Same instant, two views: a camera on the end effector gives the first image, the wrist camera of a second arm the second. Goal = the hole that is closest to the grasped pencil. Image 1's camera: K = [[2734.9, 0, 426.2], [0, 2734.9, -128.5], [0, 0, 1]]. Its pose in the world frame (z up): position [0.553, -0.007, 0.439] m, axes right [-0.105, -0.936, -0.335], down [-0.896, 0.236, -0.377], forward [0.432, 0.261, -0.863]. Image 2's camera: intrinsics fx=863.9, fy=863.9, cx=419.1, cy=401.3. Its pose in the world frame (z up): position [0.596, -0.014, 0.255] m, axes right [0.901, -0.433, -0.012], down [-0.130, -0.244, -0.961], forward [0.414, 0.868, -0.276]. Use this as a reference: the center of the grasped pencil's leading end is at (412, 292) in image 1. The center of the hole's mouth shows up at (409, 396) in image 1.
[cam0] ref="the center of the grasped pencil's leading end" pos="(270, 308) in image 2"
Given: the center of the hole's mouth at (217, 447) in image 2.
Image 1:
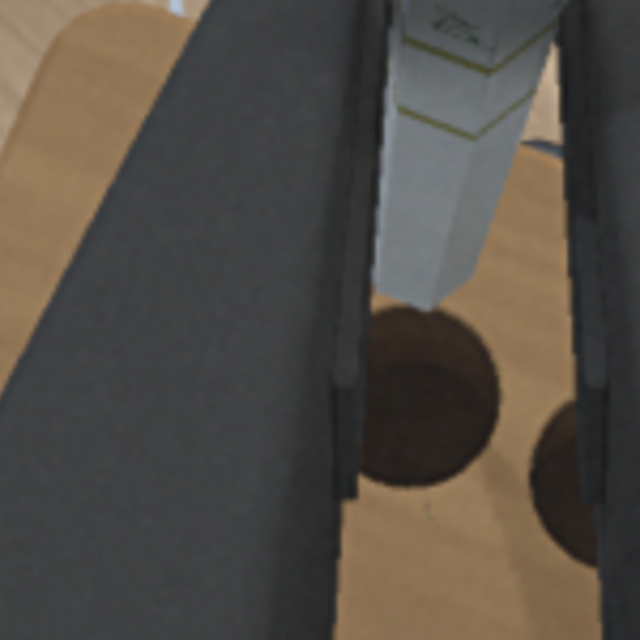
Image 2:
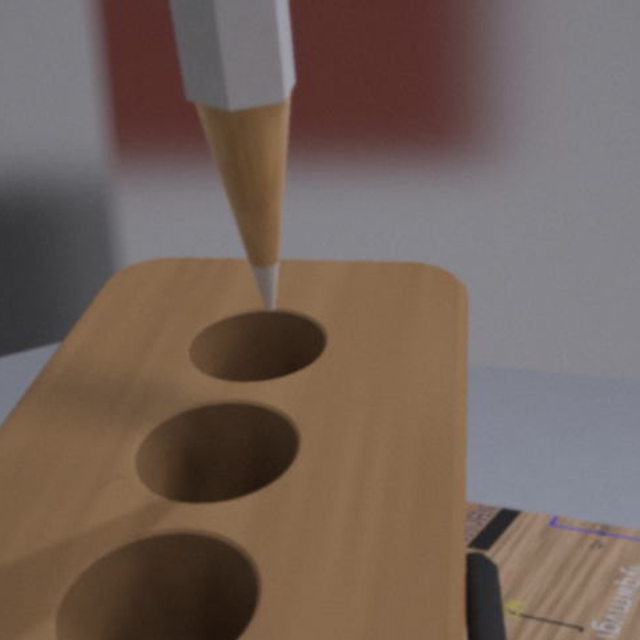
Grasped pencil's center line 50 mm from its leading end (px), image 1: (436, 175)
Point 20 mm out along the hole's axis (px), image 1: (404, 364)
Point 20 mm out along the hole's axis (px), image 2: (181, 251)
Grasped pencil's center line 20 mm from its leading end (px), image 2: (239, 69)
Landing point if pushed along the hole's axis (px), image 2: (285, 436)
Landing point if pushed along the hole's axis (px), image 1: (415, 318)

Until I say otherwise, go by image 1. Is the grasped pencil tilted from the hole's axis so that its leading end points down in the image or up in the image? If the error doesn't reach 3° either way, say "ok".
ok

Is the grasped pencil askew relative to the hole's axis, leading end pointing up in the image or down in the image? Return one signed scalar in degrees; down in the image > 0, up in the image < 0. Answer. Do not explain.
-1

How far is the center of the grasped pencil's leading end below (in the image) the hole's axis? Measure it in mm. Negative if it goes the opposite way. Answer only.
-6.4

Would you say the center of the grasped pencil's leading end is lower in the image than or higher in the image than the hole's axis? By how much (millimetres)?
Higher, 6.4 mm

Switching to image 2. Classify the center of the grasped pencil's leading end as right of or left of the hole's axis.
Right

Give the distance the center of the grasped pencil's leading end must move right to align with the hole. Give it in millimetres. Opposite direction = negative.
-6.4
